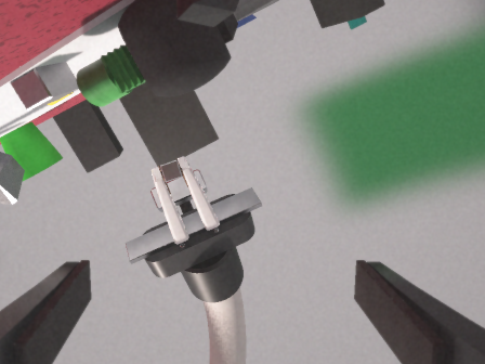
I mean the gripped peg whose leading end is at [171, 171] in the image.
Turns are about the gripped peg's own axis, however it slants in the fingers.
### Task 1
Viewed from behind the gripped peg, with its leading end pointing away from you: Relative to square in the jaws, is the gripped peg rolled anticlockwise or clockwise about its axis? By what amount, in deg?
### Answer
anticlockwise, 4.1 degrees
